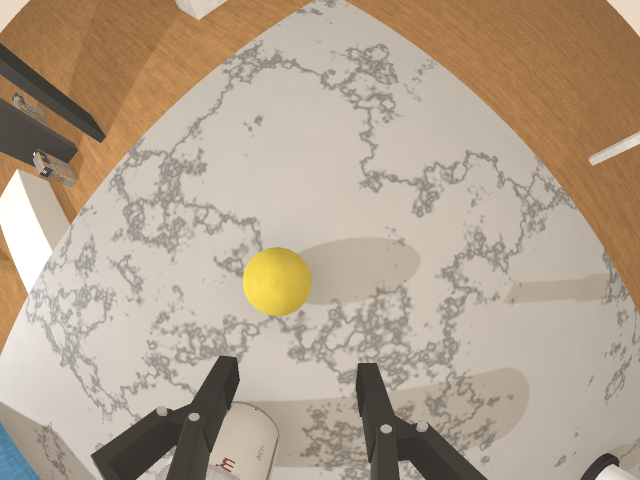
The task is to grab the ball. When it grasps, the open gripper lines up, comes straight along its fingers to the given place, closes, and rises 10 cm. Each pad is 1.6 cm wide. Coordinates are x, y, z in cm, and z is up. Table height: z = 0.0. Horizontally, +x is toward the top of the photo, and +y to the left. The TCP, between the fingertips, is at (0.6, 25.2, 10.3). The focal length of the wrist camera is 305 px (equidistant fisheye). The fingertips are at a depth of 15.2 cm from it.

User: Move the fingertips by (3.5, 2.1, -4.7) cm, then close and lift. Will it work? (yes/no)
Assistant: no

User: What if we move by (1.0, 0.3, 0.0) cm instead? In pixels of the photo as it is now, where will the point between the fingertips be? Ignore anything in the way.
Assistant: (291, 356)

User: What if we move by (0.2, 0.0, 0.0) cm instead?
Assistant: (296, 369)

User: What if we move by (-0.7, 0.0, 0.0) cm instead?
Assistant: (297, 385)

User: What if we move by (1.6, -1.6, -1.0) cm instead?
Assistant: (327, 341)

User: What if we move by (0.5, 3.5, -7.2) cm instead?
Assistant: (257, 337)

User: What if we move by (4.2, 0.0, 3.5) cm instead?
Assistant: (290, 302)

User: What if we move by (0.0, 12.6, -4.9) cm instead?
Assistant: (141, 339)
